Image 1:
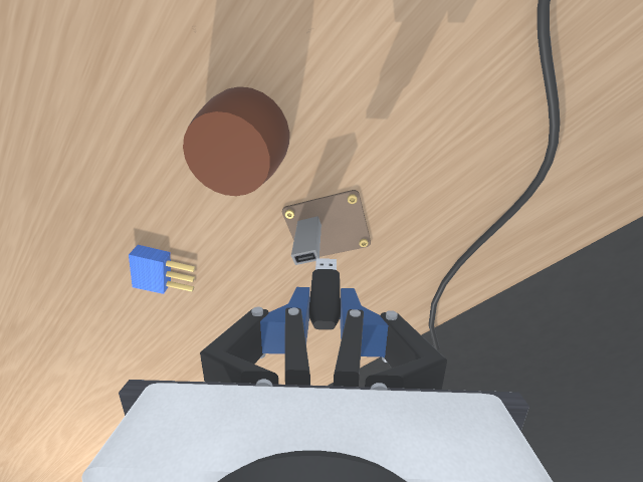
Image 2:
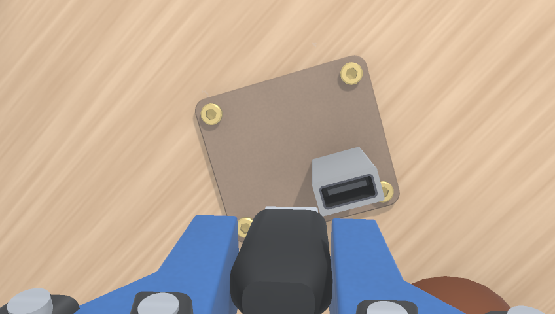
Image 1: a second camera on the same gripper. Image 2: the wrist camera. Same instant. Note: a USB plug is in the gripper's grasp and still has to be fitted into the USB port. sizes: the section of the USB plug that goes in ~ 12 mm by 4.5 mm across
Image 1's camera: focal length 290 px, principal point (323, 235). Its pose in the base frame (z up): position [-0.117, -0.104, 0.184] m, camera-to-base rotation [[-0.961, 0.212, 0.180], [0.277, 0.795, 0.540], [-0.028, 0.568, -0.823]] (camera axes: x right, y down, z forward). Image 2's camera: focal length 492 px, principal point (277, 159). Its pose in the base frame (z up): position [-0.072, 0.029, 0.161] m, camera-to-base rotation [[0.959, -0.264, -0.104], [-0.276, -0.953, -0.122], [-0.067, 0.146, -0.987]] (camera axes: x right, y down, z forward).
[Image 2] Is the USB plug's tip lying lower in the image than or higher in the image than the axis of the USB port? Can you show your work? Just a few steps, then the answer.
Leading end at (291, 216), USB port at (348, 191)
Gap along the axis ≈ 8.2 mm
Pushed straight in, it lands at (292, 207)
Its miss has a component of 16.5 px down in the image
Scale that way ≈ 3.99 px/mm
Offset = 16.5 / 3.99 = 4.1 mm
Answer: Lower

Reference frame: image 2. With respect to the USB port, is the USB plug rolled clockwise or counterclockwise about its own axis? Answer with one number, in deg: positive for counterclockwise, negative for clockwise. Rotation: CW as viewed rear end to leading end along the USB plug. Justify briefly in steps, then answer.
Across its leading end, its midline runs from (265, 215) to (317, 216)
Matched to the USB port, that would run from (266, 222) to (316, 209)
So it's rolled about 17° clockwise
Answer: -17

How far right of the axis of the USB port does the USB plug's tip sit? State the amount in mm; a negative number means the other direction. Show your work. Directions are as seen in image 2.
Leading end at (291, 216), USB port at (348, 191)
Gap along the axis ≈ 8.2 mm
Pushed straight in, it lands at (292, 207)
Its miss has a component of 55.3 px left
Scale that way ≈ 4.1 px/mm
Offset = 55.3 / 4.1 = 13.5 mm
Answer: -13.5
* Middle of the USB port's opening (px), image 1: (305, 257)
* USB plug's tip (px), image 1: (326, 261)
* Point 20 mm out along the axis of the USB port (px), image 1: (302, 279)
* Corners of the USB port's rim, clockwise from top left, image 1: (294, 256), (313, 252), (315, 258), (297, 262)
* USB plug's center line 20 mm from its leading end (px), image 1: (325, 285)
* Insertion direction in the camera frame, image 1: [0.03, -0.57, 0.82]
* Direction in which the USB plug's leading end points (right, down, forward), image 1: [0.03, -0.57, 0.82]
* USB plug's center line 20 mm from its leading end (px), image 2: (287, 243)
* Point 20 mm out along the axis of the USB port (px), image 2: (355, 212)
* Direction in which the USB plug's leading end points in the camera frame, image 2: [0.07, -0.15, 0.99]
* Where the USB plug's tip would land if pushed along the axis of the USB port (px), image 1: (326, 252)

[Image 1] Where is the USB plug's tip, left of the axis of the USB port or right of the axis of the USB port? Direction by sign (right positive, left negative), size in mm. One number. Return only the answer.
13.1
